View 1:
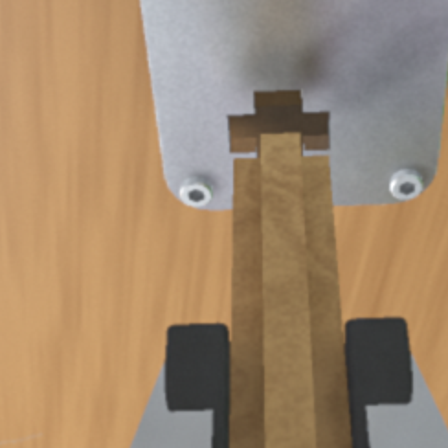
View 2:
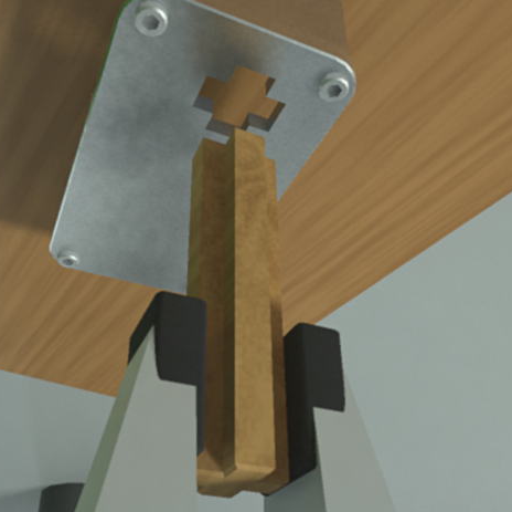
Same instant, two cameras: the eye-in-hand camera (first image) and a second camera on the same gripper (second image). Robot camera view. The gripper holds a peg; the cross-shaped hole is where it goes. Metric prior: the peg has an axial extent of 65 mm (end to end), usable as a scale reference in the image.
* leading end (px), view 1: (281, 169)
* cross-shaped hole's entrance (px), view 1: (279, 132)
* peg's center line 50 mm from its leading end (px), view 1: (289, 418)
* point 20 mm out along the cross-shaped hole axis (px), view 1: (281, 212)
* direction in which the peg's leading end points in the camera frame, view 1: [-0.01, -0.75, 0.66]
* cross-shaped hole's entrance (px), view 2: (239, 105)
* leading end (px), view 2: (233, 157)
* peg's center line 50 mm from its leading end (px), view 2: (233, 389)
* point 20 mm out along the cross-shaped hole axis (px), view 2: (239, 179)
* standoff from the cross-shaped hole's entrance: 12.3 mm
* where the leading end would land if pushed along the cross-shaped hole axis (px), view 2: (233, 113)
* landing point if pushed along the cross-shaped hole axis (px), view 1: (279, 121)
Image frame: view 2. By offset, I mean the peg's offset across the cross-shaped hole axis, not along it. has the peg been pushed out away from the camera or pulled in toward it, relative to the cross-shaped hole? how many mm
pushed out away from the camera, 2.1 mm
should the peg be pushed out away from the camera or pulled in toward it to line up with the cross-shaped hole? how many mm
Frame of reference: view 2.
pulled in toward the camera, 2.1 mm
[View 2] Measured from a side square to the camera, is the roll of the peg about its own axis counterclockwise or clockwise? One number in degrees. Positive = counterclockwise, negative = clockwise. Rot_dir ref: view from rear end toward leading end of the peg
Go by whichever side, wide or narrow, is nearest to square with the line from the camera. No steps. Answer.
-23
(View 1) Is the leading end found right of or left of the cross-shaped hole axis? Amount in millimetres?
right, 0.2 mm
